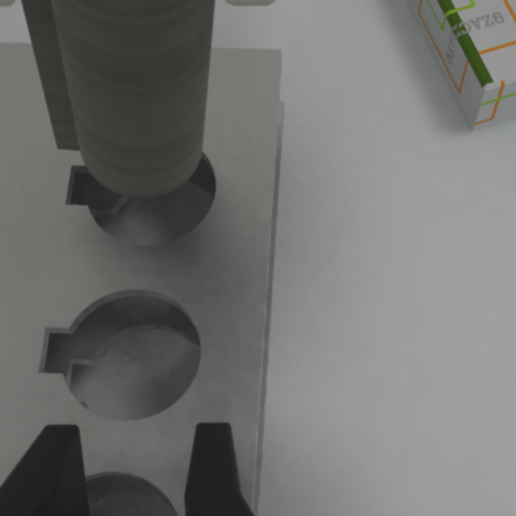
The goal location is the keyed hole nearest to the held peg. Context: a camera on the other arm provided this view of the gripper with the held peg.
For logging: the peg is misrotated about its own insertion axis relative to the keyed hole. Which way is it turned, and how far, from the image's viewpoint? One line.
counterclockwise 2 degrees
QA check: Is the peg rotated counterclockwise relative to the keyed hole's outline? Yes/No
Yes
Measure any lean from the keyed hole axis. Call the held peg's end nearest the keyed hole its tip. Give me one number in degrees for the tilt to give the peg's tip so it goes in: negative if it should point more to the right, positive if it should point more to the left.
-7°
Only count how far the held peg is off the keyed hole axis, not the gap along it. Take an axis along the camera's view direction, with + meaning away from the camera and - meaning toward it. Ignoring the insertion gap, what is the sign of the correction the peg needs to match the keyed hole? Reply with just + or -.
-
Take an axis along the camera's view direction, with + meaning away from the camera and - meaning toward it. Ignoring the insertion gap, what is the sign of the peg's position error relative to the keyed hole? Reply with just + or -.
+
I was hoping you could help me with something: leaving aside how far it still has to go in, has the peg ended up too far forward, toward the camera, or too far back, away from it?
back
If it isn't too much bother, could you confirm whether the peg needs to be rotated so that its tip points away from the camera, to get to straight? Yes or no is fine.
No
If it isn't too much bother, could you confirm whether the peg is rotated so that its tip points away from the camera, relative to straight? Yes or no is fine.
Yes
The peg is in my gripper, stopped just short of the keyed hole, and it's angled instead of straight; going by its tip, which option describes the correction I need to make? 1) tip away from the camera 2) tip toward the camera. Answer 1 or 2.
2
